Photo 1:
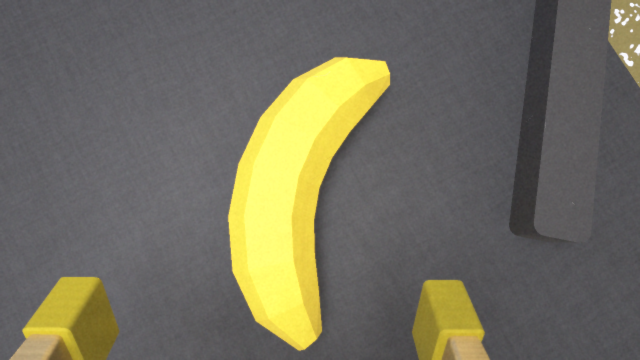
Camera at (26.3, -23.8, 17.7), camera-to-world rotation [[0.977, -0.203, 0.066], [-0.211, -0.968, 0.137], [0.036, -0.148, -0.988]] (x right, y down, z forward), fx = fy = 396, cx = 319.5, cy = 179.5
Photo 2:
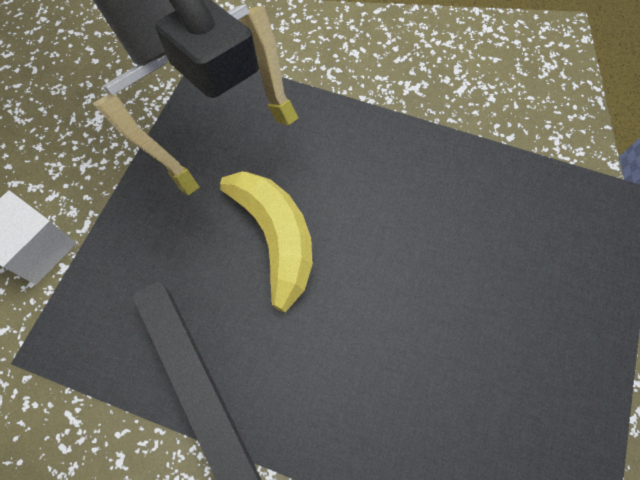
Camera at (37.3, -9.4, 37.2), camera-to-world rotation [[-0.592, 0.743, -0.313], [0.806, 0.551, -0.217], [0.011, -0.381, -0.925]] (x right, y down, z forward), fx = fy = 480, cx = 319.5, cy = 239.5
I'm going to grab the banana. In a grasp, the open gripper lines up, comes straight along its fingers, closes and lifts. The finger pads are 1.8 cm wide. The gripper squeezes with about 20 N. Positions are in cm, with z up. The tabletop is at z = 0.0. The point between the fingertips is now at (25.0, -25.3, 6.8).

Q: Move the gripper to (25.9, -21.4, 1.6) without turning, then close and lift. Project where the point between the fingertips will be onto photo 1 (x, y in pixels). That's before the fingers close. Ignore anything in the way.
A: (283, 184)

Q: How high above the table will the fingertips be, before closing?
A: 1.6 cm

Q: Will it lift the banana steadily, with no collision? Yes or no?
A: Yes

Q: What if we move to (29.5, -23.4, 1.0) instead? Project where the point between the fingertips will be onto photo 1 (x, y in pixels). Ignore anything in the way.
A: (377, 214)

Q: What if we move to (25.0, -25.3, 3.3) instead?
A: (276, 289)

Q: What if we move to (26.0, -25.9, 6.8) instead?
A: (309, 322)

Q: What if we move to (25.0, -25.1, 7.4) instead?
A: (262, 304)

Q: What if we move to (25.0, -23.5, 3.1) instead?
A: (267, 239)

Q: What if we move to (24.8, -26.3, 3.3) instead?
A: (277, 319)
